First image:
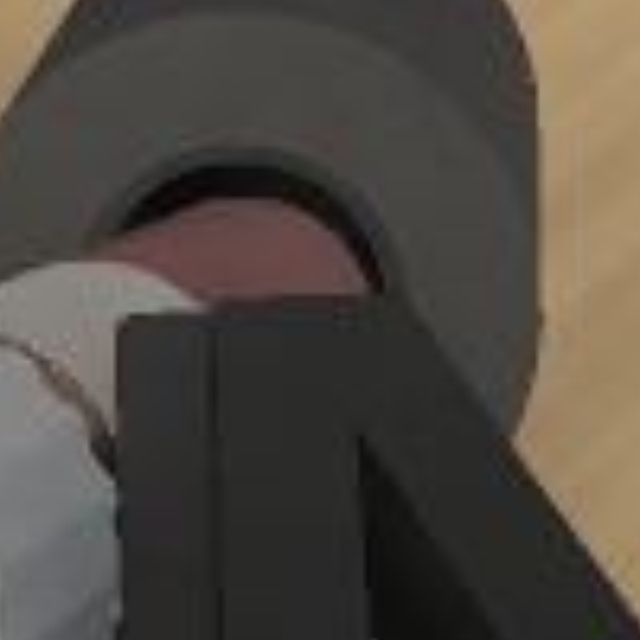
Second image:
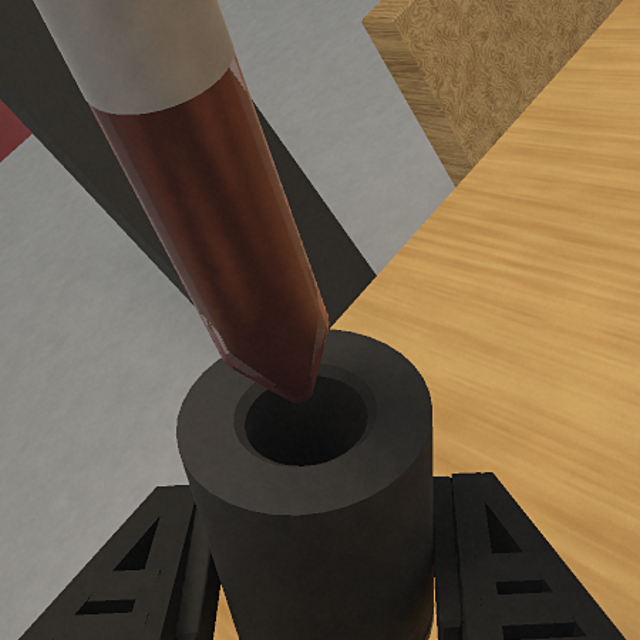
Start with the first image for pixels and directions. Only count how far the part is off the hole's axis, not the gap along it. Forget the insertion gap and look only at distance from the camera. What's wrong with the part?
Too close to the camera.
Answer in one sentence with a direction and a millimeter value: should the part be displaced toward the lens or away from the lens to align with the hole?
It should be displaced 0.9 mm away from the lens.
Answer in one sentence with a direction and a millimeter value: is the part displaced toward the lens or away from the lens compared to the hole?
It is displaced 0.9 mm toward the lens.
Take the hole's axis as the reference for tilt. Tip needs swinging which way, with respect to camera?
Toward the camera.
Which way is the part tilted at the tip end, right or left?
Right
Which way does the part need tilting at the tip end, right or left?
Left
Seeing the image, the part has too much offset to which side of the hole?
The right
